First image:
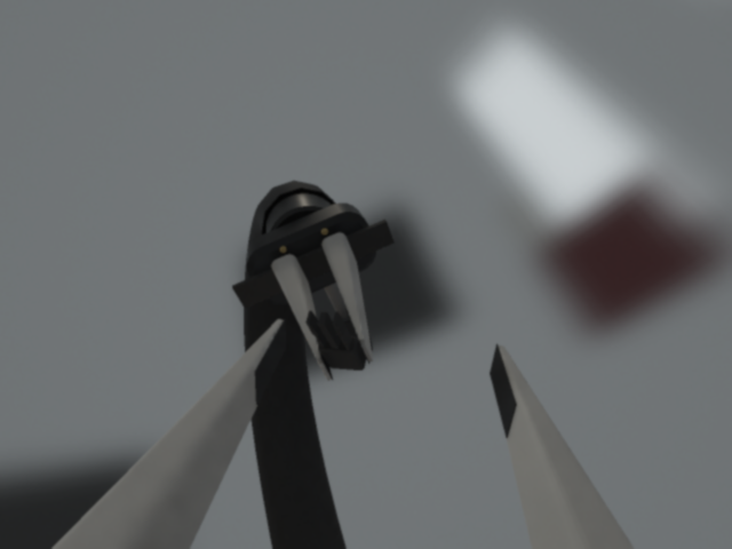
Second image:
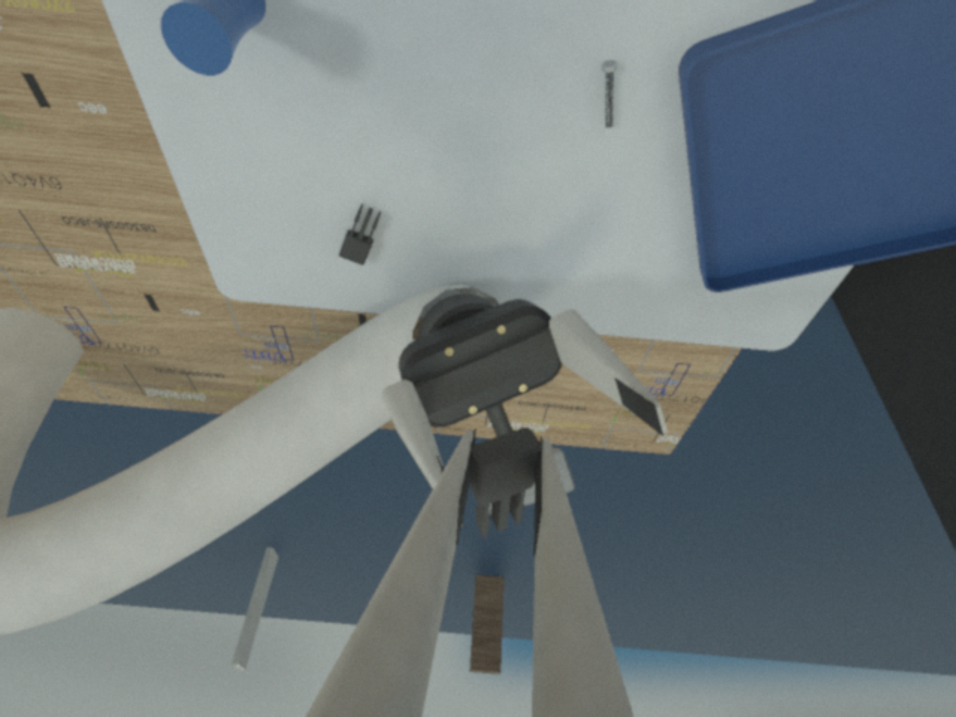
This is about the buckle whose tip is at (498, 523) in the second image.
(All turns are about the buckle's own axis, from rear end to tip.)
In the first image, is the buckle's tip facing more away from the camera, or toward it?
Toward

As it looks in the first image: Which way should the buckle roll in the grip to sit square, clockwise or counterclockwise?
Counterclockwise

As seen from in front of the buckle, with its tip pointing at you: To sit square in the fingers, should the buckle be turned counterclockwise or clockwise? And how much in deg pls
31 degrees counterclockwise

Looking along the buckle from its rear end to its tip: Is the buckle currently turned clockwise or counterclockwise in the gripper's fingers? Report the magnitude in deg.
31 degrees counterclockwise
